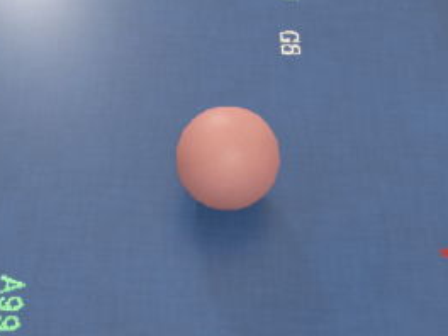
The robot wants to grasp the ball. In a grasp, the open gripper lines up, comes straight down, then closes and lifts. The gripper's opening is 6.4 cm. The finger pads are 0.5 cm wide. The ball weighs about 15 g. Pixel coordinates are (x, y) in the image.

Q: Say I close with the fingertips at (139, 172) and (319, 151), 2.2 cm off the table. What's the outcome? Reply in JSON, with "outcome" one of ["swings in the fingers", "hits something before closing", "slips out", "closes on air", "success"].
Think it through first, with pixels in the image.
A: Way in: clear.
The fingers overlap it by 1.5 cm from their tips.
Width at the pads: 3.4 cm
Once gripped, the pads press on it about 15° from head-on.
Weight: about 15 g
Center of mass: (227, 158), 0.4 cm horizontally from the middle of where it's gripped
The pads can hold that.
Answer: {"outcome": "success"}
